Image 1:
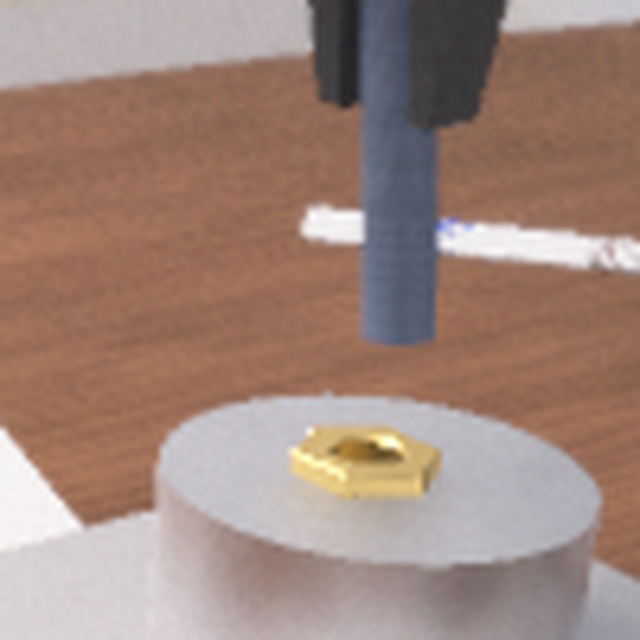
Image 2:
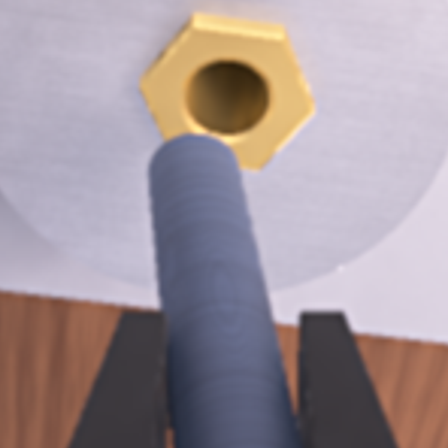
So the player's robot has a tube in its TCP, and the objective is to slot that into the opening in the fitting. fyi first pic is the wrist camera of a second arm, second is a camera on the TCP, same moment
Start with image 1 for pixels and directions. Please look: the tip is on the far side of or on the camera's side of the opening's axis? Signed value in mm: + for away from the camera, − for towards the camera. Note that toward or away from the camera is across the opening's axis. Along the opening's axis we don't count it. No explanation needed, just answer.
-2.2
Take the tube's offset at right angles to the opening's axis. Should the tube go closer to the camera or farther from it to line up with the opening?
Farther
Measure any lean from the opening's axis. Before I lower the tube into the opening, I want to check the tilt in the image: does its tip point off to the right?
Yes
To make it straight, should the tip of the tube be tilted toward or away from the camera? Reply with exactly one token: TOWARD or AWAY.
AWAY
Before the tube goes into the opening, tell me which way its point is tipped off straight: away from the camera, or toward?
Toward
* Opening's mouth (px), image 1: (367,449)
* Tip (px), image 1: (399,335)
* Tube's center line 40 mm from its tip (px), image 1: (399,25)
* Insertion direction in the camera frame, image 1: [-0.04, 0.90, 0.44]
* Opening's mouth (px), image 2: (227,101)
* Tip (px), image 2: (193,173)
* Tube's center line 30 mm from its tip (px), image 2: (223,360)
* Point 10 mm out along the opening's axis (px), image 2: (227,143)
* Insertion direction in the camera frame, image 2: [0.00, -0.52, 0.85]
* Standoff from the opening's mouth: 16.9 mm
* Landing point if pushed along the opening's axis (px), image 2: (197,98)
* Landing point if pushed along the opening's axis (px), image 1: (386,457)
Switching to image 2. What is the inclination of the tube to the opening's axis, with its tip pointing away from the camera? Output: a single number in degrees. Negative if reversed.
0
